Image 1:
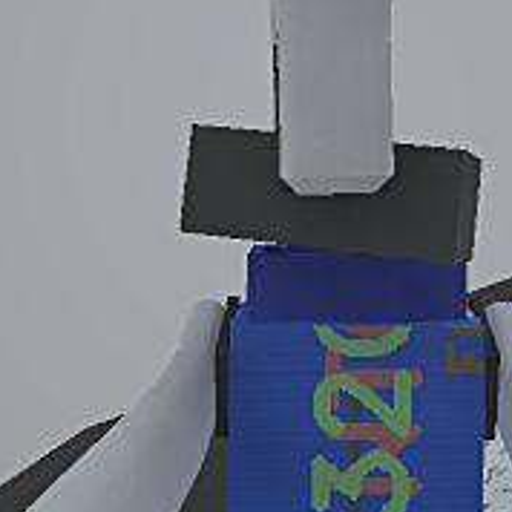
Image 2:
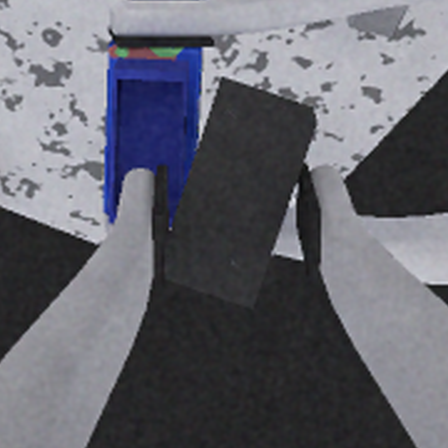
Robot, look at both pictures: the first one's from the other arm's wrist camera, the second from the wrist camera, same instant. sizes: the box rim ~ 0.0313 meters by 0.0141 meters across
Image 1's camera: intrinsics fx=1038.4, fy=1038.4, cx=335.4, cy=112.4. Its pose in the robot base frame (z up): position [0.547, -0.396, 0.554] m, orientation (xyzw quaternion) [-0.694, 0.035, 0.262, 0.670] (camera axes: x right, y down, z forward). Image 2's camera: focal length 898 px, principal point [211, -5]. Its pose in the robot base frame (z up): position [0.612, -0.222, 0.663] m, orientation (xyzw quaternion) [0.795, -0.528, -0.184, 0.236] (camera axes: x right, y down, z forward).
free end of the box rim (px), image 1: [356, 250]
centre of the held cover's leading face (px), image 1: [330, 247]
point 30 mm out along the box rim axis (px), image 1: [358, 48]
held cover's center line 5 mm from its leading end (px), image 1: [334, 209]
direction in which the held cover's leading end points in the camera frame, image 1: [-0.11, 0.99, -0.09]
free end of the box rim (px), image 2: [147, 149]
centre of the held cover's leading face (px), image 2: [237, 178]
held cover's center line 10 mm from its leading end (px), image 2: [236, 193]
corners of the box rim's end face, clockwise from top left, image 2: [113, 68], [188, 72], [180, 227], [108, 223]
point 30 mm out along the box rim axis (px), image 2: [132, 214]
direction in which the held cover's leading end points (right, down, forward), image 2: [0.06, -0.07, 1.00]
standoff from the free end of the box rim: 2.3 mm
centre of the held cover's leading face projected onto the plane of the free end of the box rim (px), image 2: [237, 173]
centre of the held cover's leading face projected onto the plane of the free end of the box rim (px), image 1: [329, 264]

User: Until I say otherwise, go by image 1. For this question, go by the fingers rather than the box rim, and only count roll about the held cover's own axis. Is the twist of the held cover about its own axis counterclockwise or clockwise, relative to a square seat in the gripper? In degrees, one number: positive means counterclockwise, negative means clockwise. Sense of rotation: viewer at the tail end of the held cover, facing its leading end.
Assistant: -19

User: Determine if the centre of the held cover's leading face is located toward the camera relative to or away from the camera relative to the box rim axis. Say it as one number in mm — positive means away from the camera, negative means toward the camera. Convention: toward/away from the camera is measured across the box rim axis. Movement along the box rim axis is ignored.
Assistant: -17.5

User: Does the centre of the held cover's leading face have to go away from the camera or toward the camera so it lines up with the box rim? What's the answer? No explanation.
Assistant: away

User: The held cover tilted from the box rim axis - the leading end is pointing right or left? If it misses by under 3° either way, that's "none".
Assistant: left

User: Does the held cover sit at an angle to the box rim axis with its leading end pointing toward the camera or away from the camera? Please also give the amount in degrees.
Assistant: toward, 4°

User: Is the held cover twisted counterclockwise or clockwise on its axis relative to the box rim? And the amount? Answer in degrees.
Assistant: clockwise, 15°

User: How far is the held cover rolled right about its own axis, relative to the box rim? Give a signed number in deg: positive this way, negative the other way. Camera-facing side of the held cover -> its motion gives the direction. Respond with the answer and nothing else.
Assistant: -15

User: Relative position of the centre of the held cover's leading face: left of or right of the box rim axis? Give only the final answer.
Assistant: left

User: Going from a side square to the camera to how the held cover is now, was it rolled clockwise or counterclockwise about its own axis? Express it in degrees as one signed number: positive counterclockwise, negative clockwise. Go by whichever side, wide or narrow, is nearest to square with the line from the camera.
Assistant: -15

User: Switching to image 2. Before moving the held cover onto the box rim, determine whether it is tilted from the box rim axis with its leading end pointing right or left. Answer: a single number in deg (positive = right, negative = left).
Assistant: 4
